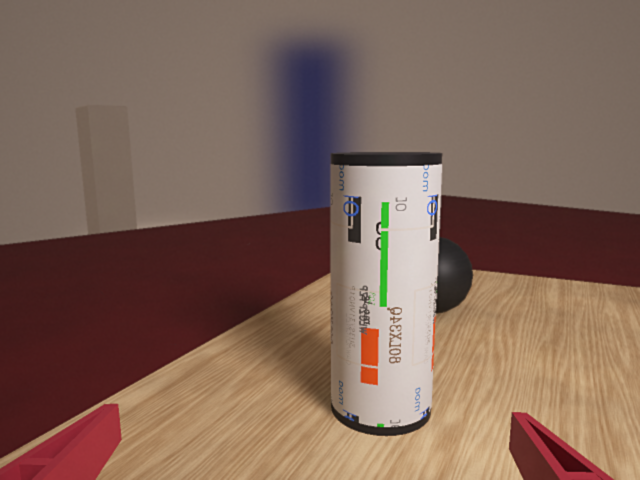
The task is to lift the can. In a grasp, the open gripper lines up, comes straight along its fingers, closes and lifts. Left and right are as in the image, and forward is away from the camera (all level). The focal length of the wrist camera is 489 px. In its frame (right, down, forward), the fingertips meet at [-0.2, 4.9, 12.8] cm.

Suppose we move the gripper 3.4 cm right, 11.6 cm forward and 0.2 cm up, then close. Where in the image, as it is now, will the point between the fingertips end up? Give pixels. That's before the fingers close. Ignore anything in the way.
[383, 286]

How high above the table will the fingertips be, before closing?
6.9 cm

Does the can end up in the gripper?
Yes
